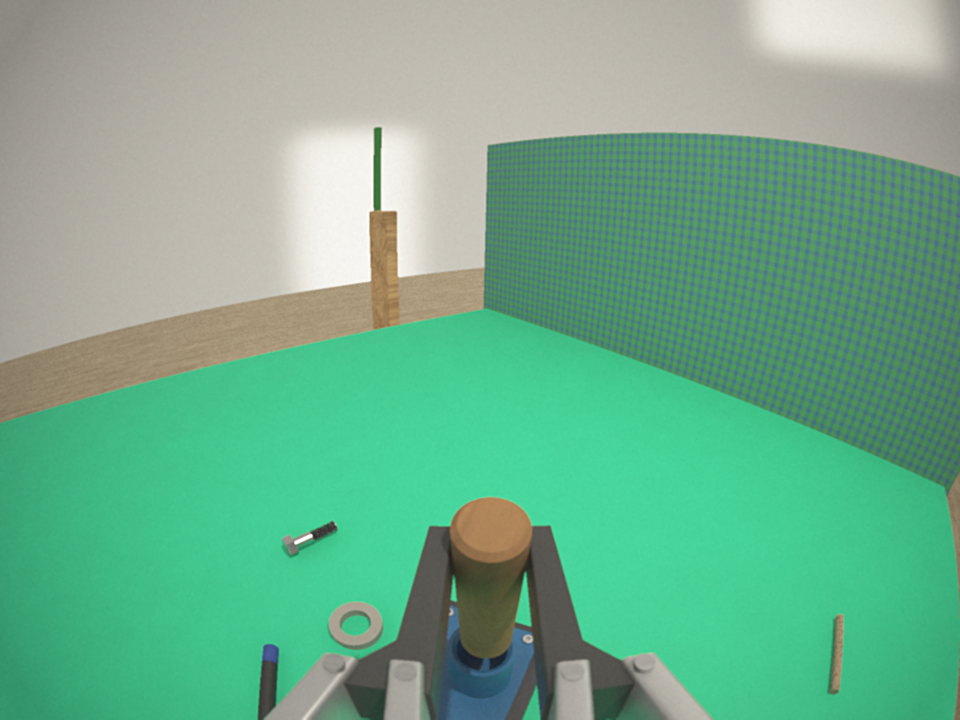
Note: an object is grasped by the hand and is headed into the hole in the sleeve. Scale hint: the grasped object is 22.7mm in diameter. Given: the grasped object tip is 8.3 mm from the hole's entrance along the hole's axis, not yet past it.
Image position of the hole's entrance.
(482, 647)

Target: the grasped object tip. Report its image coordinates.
(486, 636)

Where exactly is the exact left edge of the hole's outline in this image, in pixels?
(456, 645)

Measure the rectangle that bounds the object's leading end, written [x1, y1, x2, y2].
[464, 618, 507, 655]

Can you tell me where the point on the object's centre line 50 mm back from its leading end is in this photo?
(488, 589)

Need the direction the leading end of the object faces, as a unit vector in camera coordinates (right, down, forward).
[0.00, 0.85, 0.52]

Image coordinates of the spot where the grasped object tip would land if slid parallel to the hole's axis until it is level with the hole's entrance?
(485, 645)

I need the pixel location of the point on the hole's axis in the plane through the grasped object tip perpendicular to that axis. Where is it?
(482, 639)

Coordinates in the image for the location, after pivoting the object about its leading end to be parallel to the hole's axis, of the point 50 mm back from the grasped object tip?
(490, 570)

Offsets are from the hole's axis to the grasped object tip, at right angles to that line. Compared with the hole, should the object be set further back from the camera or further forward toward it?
Further forward

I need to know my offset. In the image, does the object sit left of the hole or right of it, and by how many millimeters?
Right of it, 1.4 mm

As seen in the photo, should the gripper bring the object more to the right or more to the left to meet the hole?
It should bring it more to the left.

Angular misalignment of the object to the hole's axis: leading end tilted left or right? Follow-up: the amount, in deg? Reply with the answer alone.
0°

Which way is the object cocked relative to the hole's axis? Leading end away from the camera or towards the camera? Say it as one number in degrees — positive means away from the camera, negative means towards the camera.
10

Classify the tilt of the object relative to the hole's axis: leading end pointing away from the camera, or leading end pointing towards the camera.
Away
